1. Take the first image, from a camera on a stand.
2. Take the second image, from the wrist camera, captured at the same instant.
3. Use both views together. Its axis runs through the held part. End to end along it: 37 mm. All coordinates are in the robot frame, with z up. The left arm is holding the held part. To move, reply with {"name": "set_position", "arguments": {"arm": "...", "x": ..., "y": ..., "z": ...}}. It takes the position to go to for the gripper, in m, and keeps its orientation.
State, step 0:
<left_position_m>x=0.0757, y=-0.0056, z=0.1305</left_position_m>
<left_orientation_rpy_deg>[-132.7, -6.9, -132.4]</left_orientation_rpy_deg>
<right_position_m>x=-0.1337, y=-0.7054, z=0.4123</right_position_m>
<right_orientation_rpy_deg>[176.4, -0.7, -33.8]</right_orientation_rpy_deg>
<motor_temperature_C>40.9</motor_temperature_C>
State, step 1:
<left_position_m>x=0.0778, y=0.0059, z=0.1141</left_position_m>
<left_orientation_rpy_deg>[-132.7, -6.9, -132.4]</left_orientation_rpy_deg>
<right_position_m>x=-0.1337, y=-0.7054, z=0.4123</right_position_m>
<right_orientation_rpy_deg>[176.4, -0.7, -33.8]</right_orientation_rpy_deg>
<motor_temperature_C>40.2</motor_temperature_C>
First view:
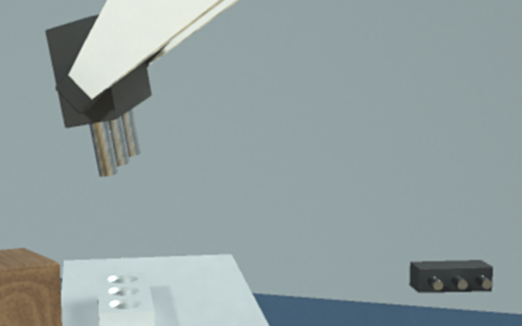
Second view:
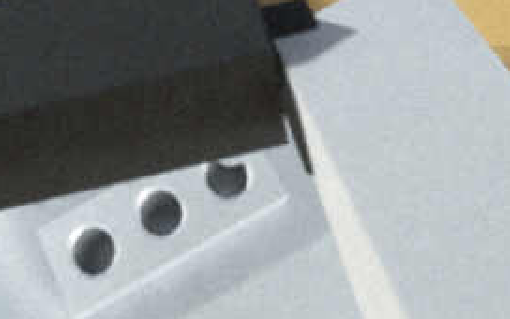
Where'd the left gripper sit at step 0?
x=0.0757, y=-0.0056, z=0.1305

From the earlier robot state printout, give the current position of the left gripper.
x=0.0778, y=0.0059, z=0.1141

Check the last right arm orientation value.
[176.4, -0.7, -33.8]
